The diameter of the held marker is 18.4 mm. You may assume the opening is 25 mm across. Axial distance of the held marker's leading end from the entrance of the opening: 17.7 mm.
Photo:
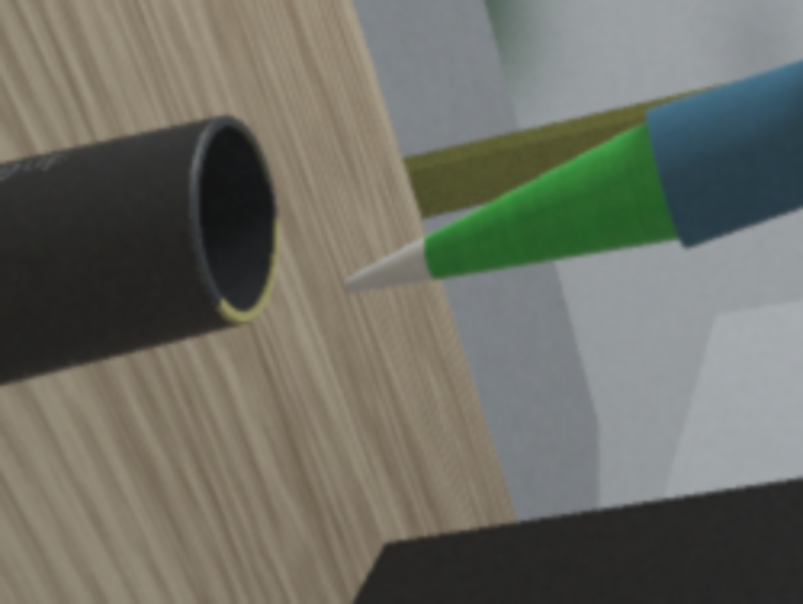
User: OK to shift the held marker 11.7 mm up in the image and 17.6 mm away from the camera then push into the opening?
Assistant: No. Swing the held marker's tail end 5 degrees down in the image and 2 degrees away from the camera, pivoting on its leading end. Then make that move, and push it straight in.

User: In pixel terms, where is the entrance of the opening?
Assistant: (240,216)

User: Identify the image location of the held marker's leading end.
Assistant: (348,286)

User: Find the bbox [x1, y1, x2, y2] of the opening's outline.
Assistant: [198, 124, 276, 311]

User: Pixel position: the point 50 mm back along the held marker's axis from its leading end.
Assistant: (745,152)

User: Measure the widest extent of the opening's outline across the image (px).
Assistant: 188 px

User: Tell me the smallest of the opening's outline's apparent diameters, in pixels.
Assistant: 76 px

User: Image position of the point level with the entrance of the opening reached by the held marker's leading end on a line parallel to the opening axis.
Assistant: (189,325)
